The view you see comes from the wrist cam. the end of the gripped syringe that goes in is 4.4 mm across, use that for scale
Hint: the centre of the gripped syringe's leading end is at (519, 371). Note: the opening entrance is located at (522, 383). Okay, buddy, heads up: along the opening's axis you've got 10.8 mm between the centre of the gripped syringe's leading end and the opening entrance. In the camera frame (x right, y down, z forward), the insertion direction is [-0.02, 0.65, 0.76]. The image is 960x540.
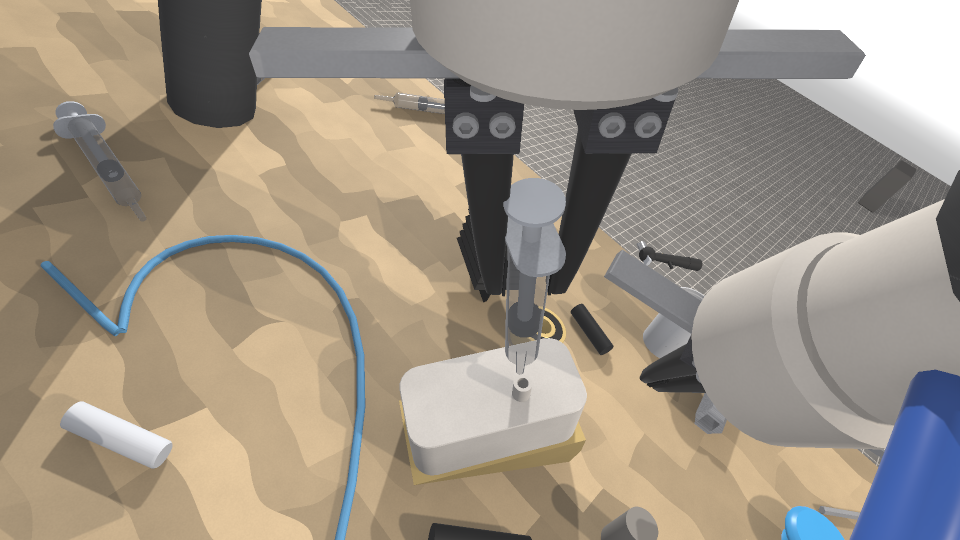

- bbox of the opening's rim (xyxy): [517, 377, 528, 388]
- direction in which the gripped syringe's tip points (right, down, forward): [0.03, 0.57, 0.82]
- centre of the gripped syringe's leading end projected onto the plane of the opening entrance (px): (518, 382)
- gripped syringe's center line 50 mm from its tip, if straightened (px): (530, 304)
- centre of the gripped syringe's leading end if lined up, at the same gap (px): (525, 371)

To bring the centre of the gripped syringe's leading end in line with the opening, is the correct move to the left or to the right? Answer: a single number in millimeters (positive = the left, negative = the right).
-2

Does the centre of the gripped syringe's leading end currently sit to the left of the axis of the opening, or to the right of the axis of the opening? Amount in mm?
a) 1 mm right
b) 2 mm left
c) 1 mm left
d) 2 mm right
b

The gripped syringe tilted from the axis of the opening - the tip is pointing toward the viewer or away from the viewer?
away

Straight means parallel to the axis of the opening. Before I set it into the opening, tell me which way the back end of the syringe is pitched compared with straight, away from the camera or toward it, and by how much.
Toward the camera by 5.9°

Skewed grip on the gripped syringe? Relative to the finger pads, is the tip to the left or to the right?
right

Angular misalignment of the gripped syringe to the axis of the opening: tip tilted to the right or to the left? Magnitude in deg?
right, 1.7°

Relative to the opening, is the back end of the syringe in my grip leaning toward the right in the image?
No
